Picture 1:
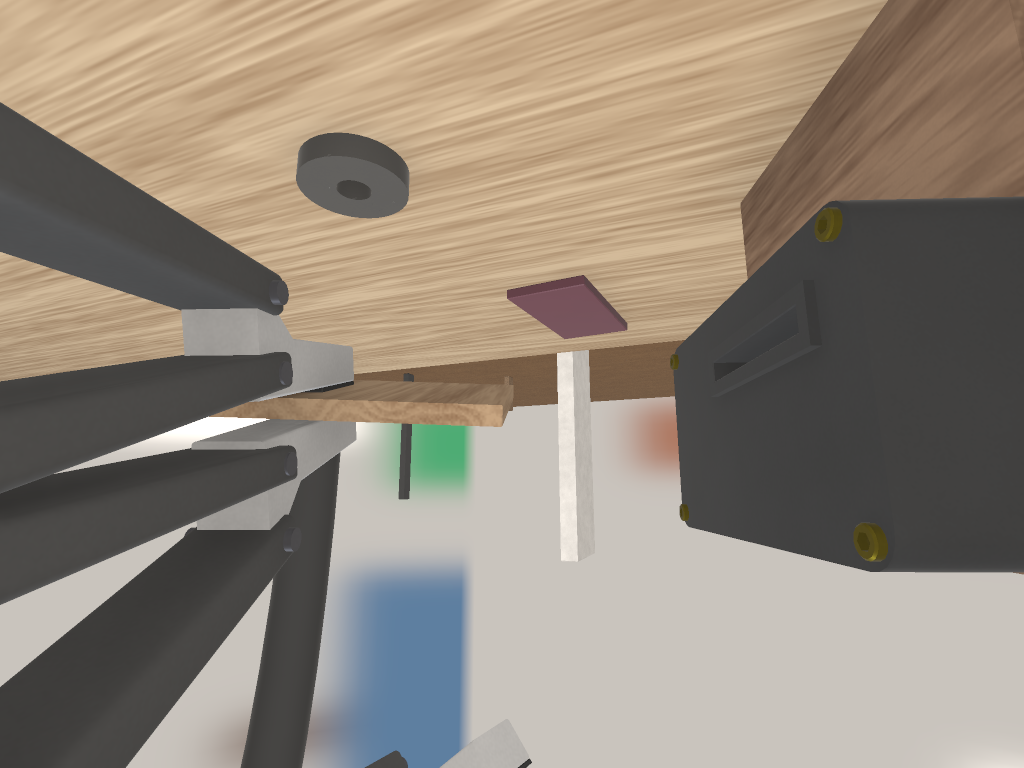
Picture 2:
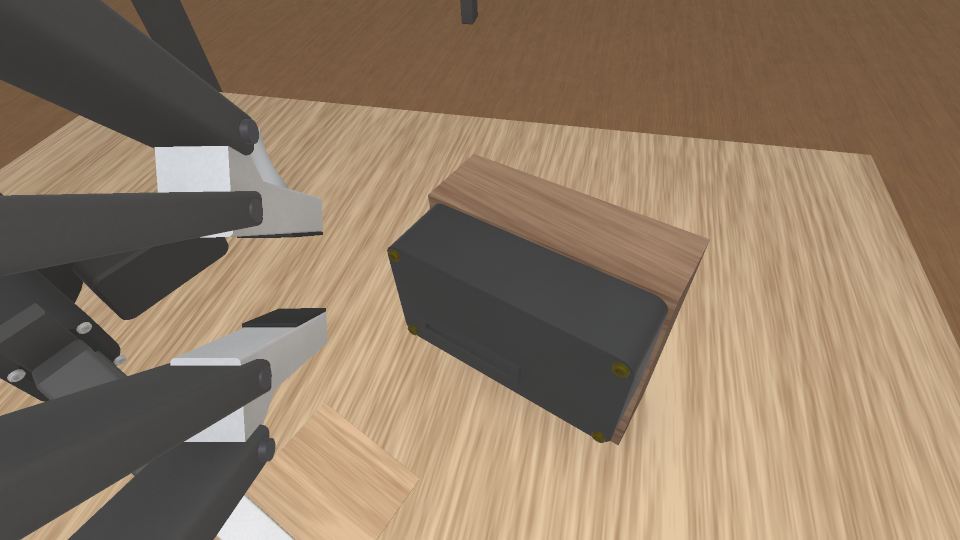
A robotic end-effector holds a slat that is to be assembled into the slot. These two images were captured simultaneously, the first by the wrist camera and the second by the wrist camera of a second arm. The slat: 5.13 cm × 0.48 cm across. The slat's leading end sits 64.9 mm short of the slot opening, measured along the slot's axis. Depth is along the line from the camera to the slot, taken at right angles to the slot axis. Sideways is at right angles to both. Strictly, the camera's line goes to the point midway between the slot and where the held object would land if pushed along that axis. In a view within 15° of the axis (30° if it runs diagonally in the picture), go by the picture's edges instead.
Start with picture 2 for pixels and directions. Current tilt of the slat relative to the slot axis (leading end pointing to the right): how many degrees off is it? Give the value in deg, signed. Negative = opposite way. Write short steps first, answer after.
Leading end at [371, 440]
30 mm back along its center line: [319, 505]
If it were straight, that would be at [318, 504]
The difference has a component of 1.2 px to the right
At about 2.59 px/mm, that's 1.2 / 2.59 = 0.5 mm
Its rear end leans asin(0.5 / 30) = 1° that way, so its leading end points to the left
So: -1
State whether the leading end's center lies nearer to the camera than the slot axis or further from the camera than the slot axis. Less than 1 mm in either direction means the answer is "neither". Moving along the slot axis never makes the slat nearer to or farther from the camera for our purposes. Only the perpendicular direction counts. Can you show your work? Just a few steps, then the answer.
Picture 2: leading end at [371, 440], slot at [466, 349]
Picture 1: leading end at [509, 402], slot at [747, 350]
Let g be the gap along the axis, d the offset away from picture 2's camera, and s the offset to the right in picture 2
s ≈ -7.5 mm
In picture 2 it looks 54.3 mm out along the axis: 0.91 g + 0.41 d + 0.01 s = 54.3
In picture 1 it looks 13.0 mm across the axis (down is positive): -0.99 d - 0.15 s = 13.0
Solving: g = 65.2 mm, d = -12.0 mm
So: Nearer
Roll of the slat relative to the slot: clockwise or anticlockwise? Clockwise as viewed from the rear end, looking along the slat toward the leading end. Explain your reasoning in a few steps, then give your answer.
Across its leading end, its midline runs from [324, 403] to [419, 479]
Matched to the slot, that would run from [328, 409] to [418, 475]
So it's rolled about 16° clockwise
So: Clockwise
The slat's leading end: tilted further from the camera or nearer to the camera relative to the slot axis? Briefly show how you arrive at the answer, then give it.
If it were straight, the slat would be seen about 80° from end-on
It's seen about 82° from end-on
Its rear end leans 82 - 80 = 2° further from the camera, so its leading end points nearer to the camera
So: Nearer
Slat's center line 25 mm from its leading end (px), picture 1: [416, 399]
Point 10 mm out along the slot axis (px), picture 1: [710, 351]
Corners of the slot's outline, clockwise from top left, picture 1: [712, 362], [794, 305], [798, 332], [714, 381]
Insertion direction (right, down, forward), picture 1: [1.00, -0.01, -0.03]
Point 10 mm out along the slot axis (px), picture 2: [454, 363]
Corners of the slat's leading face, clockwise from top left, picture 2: [324, 401], [419, 478], [419, 479], [325, 404]
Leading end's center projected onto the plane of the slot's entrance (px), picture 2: [461, 331]
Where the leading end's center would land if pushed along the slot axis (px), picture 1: [755, 400]
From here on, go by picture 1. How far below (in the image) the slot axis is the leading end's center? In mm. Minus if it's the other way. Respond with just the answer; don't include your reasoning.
+13.3
